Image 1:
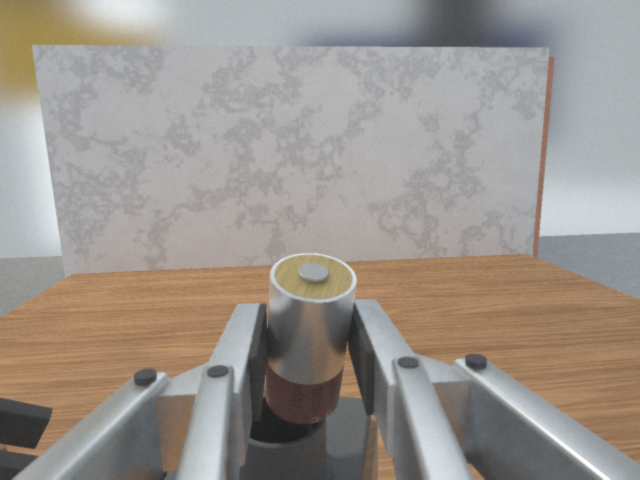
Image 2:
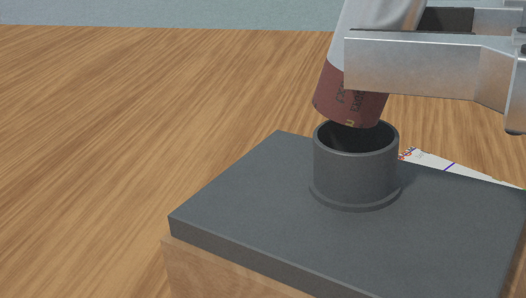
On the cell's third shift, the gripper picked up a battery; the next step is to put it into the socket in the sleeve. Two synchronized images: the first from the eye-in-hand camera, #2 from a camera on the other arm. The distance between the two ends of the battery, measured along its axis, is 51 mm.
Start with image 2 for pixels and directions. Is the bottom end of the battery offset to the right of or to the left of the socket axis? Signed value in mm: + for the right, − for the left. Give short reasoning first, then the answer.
Tip at (344, 111), socket at (355, 133)
Gap along the axis ≈ 4.9 mm
Pushed straight in, it lands at (344, 122)
Its miss has a component of 11.2 px to the left
Scale that way ≈ 2.71 px/mm
Offset = 11.2 / 2.71 = 4.1 mm
Answer: -4.1
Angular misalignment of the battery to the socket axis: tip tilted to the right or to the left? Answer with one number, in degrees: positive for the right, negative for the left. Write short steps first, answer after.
Tip at (344, 111)
30 mm back along its center line: (372, 36)
If it were straight, that would be at (345, 33)
The difference has a component of 26.9 px to the right
At about 2.92 px/mm, that's 26.9 / 2.92 = 9.2 mm
Its tail end leans asin(9.2 / 30) = 18° that way, so its tip points to the left
Answer: -18
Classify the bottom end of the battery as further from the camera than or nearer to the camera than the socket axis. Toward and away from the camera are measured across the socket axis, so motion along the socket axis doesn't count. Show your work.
Image 2: tip at (344, 111), socket at (355, 133)
Image 1: tip at (302, 393), socket at (280, 416)
Let g be the gap along the axis, d the offset away from image 2's camera, and s the offset to the right in image 2
s ≈ -4.1 mm
In image 2 it looks 8.4 mm out along the axis: 0.88 g + 0.47 d + 0.01 s = 8.4
In image 1 it looks 8.1 mm across the axis (right is positive): 0.99 d + 0.12 s = 8.1
Solving: g = 5.0 mm, d = 8.7 mm
Answer: further
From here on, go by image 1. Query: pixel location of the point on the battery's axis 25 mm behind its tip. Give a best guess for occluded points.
(307, 339)
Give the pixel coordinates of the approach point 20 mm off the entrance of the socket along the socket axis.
(278, 362)
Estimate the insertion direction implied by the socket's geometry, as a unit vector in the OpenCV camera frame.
[0.02, 0.98, 0.20]
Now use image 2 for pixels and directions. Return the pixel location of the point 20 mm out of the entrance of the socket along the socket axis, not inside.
(356, 82)
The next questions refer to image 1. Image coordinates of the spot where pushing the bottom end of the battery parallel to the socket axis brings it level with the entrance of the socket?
(302, 405)
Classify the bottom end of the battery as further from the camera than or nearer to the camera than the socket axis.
further
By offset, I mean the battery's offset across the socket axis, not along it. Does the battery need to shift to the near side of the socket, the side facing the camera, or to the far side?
near
